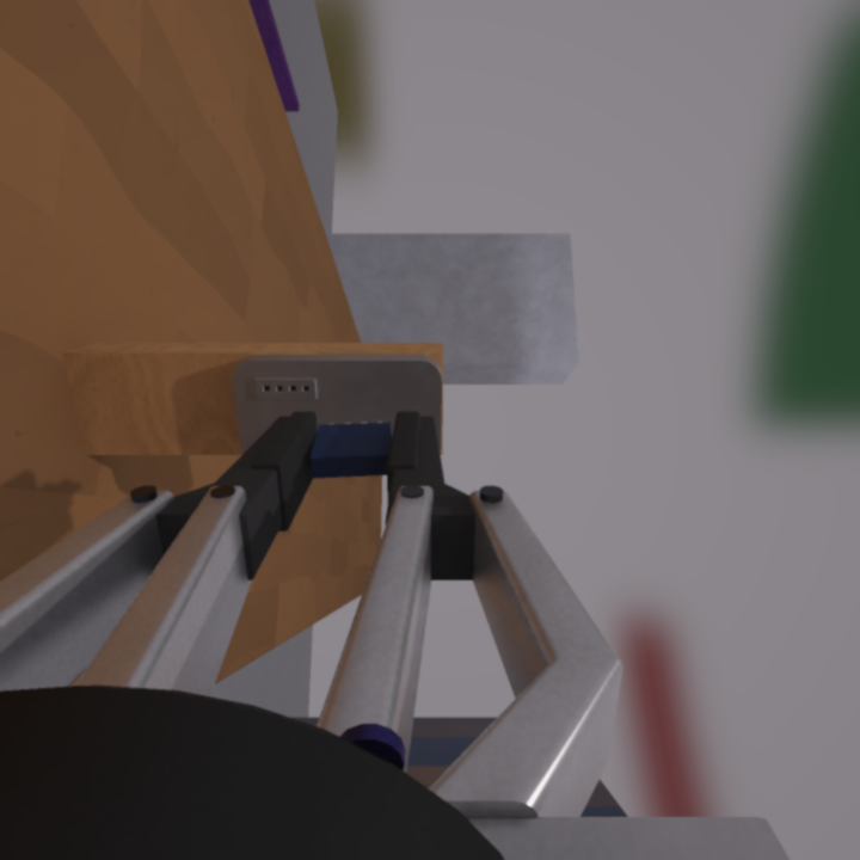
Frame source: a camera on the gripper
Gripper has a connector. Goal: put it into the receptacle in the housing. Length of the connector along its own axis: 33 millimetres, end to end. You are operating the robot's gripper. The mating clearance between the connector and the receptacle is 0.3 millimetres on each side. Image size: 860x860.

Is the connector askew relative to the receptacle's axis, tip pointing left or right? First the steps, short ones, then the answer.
Tip at [356, 424]
30 mm back along its center line: [353, 462]
If it were straight, that would be at [340, 461]
The difference has a component of 12.0 px right
At about 3.77 px/mm, that's 12.0 / 3.77 = 3.2 mm
Its rear end leans asin(3.2 / 30) = 6° that way, so its tip points left
Answer: left

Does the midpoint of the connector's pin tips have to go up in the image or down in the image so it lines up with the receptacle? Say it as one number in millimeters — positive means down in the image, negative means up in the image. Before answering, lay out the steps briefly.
Tip at [356, 424], receptacle at [286, 388]
Gap along the axis ≈ 38.6 mm
Pushed straight in, it lands at [369, 391]
Its miss has a component of 2.2 px down in the image
Scale that way ≈ 2.5 px/mm
Offset = 2.2 / 2.5 = 0.9 mm
Answer: -0.9

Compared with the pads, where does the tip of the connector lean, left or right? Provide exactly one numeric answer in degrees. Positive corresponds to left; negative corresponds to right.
6

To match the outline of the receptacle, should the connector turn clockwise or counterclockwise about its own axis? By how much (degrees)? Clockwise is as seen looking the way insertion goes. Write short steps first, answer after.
Across its tip, its midline runs from [329, 425] to [382, 423]
Matched to the receptacle, that would run from [329, 425] to [382, 423]
So it's rolled about 0°
Answer: 0°
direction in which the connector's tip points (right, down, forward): [-0.10, -0.35, 0.93]
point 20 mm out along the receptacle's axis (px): [271, 404]
